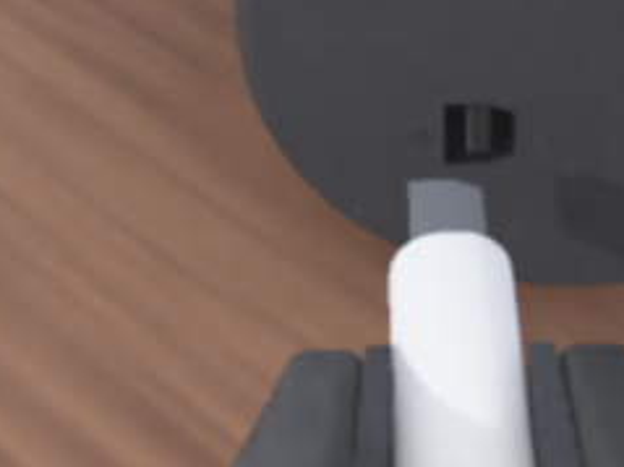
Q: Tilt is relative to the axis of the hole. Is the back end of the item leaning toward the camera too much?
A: Yes
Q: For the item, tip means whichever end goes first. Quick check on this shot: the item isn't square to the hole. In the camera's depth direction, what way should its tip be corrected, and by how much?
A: Toward the camera, 8°
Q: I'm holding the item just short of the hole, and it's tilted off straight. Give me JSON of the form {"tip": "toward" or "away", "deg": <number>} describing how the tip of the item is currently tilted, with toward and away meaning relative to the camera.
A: {"tip": "away", "deg": 8}
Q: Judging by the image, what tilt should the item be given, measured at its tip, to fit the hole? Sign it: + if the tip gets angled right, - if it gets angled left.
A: 2°
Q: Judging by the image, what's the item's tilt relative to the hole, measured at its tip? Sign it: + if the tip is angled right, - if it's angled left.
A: -2°
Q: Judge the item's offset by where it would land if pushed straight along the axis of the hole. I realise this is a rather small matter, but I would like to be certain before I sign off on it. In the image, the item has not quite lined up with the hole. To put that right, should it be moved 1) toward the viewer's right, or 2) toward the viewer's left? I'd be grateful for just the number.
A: 1
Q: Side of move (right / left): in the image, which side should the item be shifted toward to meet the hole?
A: Right
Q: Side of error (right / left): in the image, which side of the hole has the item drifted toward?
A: Left
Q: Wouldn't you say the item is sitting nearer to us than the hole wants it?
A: Yes
